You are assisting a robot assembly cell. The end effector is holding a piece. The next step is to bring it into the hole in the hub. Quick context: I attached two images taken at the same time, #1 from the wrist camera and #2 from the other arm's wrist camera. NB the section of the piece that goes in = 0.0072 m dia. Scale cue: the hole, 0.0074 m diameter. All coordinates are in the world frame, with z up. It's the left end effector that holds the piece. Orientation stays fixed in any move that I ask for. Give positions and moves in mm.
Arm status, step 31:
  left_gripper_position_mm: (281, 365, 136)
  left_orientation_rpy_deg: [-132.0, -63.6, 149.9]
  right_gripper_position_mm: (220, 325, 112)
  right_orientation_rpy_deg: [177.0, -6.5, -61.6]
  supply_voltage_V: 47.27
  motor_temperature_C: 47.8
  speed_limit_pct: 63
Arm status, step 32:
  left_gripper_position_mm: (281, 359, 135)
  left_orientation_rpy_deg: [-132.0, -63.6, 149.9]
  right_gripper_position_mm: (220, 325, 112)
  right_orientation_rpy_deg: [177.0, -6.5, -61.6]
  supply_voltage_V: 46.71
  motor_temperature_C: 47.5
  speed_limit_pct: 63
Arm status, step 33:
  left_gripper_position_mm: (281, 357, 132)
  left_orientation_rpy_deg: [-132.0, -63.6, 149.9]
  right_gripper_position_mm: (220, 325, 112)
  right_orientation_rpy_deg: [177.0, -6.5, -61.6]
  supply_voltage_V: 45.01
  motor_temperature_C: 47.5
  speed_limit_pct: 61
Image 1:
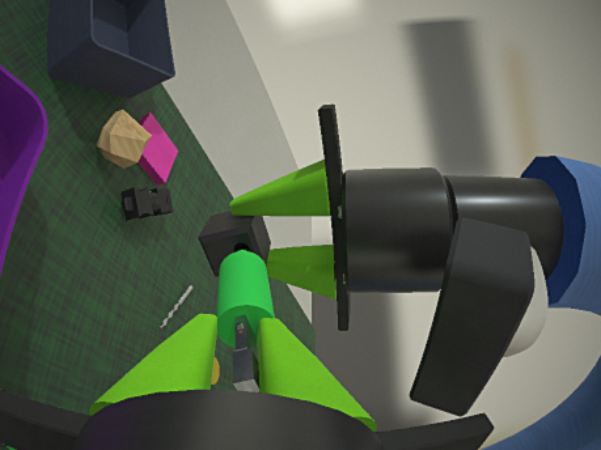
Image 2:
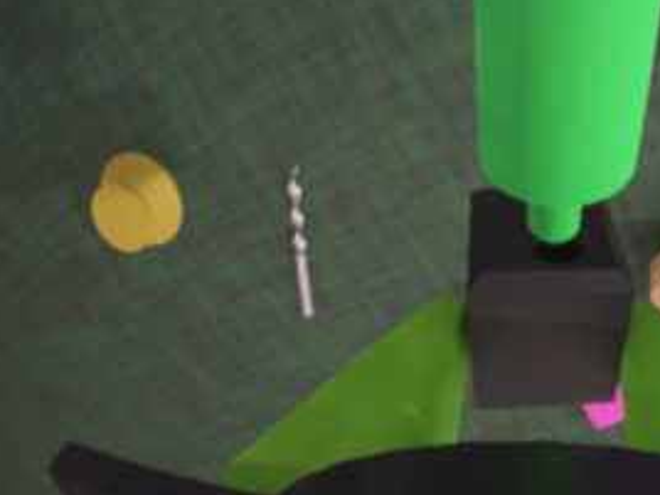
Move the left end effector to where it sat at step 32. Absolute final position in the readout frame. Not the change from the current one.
(281, 359, 135)
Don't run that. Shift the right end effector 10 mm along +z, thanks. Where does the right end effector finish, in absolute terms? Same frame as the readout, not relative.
(220, 325, 122)
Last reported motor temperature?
47.5 C
